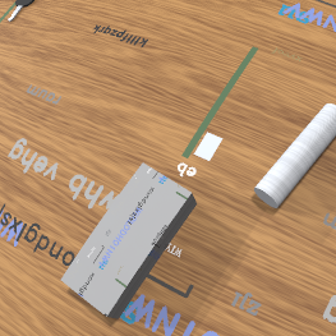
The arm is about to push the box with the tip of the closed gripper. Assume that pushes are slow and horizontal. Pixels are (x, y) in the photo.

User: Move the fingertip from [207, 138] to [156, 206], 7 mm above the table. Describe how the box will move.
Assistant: It slides along with almost no turn.
